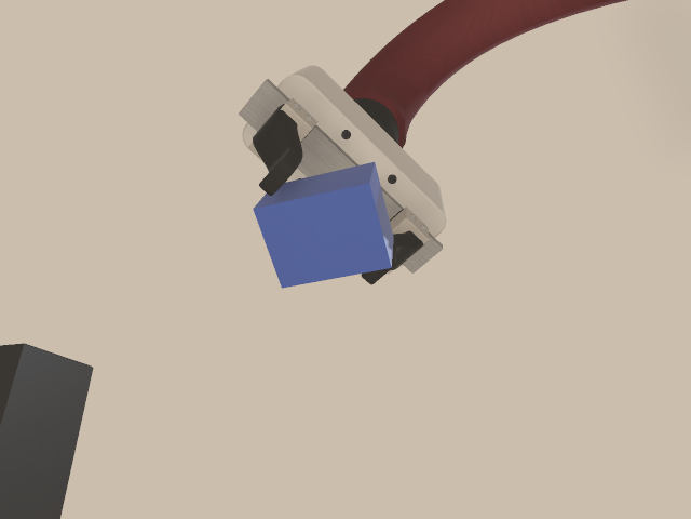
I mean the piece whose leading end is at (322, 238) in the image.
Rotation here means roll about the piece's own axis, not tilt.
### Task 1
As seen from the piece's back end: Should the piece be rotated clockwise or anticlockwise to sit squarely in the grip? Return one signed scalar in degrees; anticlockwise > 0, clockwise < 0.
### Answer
-31.8

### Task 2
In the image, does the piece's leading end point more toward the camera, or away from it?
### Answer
toward

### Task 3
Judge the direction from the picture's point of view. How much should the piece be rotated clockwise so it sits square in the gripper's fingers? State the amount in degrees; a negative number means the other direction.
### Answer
-31.8

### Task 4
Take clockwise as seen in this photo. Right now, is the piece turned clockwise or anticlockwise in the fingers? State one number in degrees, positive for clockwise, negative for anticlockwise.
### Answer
31.8
